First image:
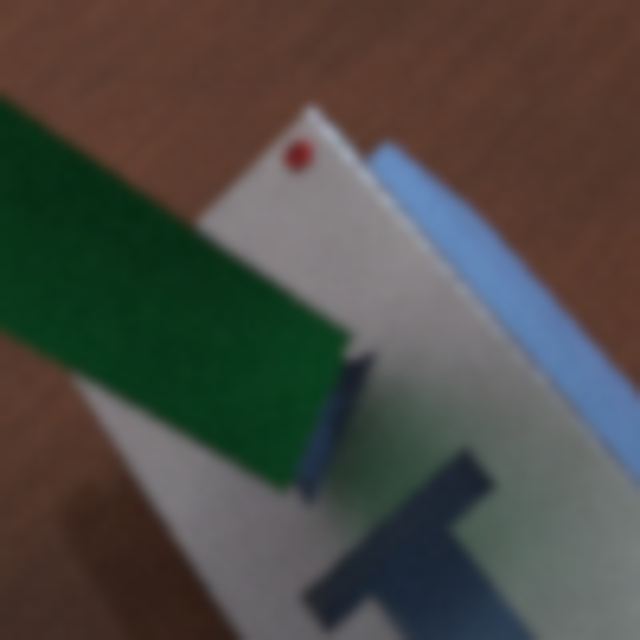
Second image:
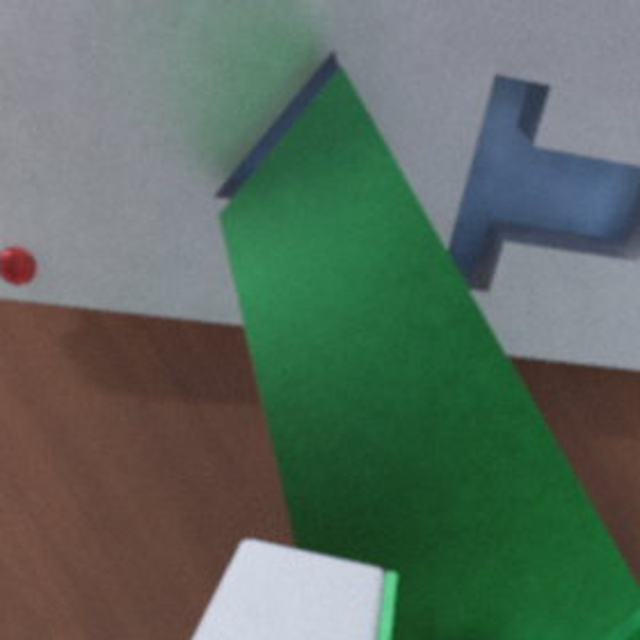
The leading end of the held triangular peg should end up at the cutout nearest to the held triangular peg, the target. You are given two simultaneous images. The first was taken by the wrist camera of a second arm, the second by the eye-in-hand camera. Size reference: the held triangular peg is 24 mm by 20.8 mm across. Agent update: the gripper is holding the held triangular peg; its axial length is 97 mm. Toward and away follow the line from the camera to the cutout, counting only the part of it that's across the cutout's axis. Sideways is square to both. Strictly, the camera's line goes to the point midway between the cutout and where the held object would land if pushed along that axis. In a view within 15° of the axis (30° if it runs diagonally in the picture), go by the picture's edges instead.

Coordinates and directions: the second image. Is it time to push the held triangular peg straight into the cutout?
Yes. It's lined up and straight, so guide it straight in.
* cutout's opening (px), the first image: (304, 419)
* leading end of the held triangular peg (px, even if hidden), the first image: (283, 405)
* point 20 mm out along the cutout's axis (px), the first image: (224, 369)
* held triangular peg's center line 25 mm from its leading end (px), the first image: (179, 341)
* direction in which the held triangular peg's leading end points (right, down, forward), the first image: [0.70, 0.29, 0.66]
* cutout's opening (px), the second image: (313, 160)
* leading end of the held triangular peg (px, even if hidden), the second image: (319, 175)
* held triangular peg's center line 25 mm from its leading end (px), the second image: (356, 262)
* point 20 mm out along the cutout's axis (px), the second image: (340, 223)
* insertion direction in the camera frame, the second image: [-0.25, -0.63, 0.73]
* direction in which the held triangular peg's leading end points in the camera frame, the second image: [-0.25, -0.63, 0.73]
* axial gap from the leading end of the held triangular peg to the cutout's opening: 5.4 mm
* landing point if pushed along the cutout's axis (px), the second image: (313, 159)
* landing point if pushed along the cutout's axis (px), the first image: (304, 418)
